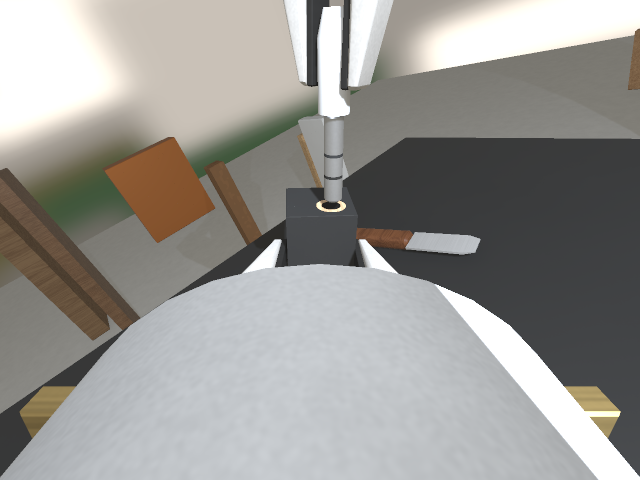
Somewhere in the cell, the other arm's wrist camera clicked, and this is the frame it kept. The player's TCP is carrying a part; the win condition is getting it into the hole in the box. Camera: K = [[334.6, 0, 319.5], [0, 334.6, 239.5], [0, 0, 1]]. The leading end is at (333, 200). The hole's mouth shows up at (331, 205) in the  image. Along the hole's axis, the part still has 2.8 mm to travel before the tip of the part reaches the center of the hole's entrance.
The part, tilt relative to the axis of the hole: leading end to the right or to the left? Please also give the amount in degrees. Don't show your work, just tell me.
Right, 1 deg
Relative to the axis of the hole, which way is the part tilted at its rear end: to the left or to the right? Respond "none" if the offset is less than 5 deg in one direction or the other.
none
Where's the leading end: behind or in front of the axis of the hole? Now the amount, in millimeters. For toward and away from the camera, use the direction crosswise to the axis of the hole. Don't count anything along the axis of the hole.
In front, 1.4 mm
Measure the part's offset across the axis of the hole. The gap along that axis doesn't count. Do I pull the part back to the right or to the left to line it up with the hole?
left
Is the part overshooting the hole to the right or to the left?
right
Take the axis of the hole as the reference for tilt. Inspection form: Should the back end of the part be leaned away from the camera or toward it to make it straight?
The back end should be leaned 2° away from the camera.
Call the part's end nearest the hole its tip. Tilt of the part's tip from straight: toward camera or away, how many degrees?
Away, 2°
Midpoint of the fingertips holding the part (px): (333, 86)
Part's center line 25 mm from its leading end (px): (333, 129)
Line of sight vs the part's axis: 64 deg
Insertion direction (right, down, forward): [-0.01, 0.86, 0.52]
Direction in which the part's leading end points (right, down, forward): [0.01, 0.84, 0.55]
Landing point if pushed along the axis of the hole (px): (332, 207)
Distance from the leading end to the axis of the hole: 1.6 mm
